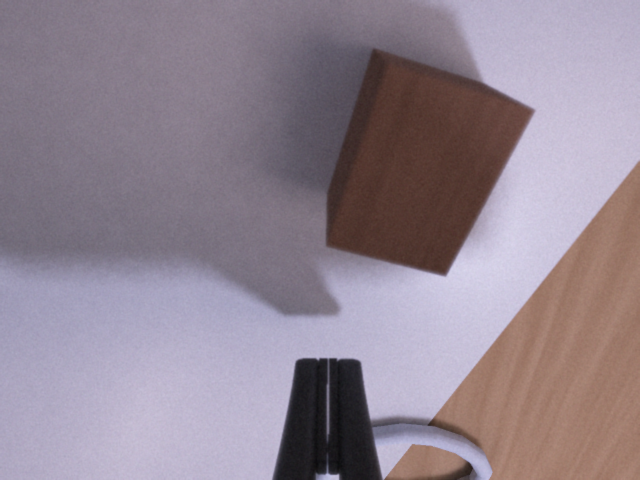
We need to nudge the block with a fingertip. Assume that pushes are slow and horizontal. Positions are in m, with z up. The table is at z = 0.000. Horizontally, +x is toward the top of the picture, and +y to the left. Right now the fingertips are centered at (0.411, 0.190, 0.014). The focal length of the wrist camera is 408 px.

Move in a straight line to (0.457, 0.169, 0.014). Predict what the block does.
It slides, and turns counterclockwise by about 20° (seen from above).
